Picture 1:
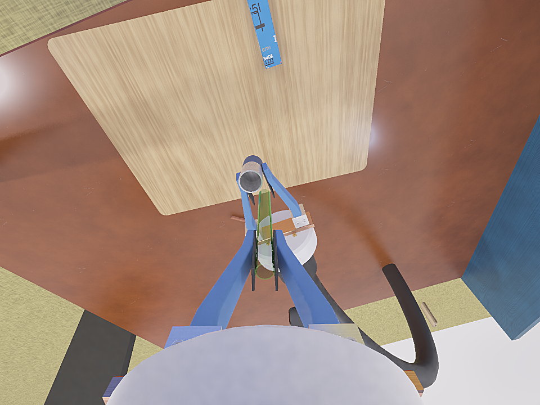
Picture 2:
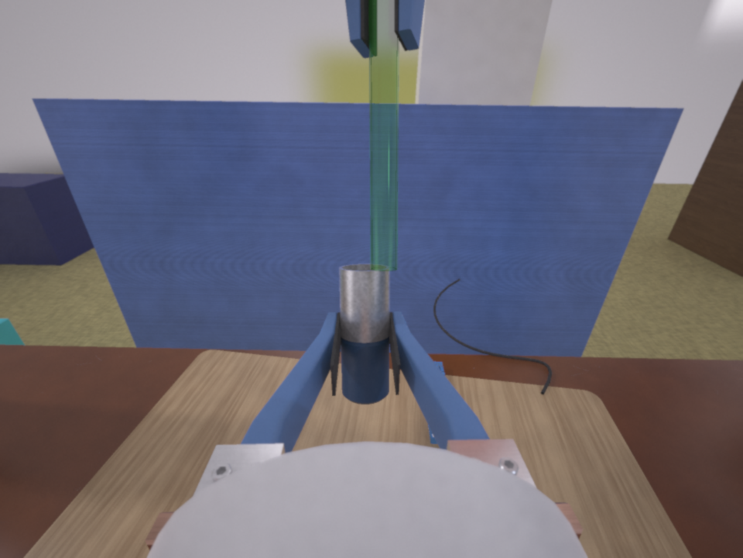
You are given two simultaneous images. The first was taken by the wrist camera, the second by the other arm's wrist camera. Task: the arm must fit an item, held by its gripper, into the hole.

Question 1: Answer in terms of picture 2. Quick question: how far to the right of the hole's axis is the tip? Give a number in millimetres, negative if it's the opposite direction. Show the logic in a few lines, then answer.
Tip at [383, 269], hole at [364, 267]
Gap along the axis ≈ 1.5 mm
Pushed straight in, it lands at [383, 272]
Its miss has a component of 19.5 px right
Scale that way ≈ 2.37 px/mm
Offset = 19.5 / 2.37 = 8.2 mm
Final answer: +8.2
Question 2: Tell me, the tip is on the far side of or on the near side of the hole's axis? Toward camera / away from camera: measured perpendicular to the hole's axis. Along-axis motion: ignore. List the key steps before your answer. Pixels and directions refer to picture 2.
Picture 2: tip at [383, 269], hole at [364, 267]
Picture 1: tip at [264, 194], hole at [250, 181]
Let g be the gap along the axis, d the offset away from picture 2's camera, and s the offset to the right in picture 2
s ≈ 8.2 mm
In picture 2 it looks -0.8 mm out along the axis: 0.99 g + 0.14 d = -0.8
In picture 1 it looks 9.5 mm out along the axis: 0.33 g - 0.82 d - 0.46 s = 9.5
Solving: g = 1.4 mm, d = -15.6 mm
Final answer: near side
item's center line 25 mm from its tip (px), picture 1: [264, 205]
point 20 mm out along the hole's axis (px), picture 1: [249, 189]
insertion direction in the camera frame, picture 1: [-0.02, -0.40, 0.91]
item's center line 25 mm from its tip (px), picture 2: [384, 204]
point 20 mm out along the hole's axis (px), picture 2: [363, 221]
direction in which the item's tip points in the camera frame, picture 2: [0.01, 0.98, 0.18]
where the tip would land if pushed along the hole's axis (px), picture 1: [264, 193]
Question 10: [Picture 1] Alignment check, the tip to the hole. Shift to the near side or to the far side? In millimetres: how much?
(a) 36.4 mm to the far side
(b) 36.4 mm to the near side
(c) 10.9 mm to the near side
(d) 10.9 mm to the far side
c
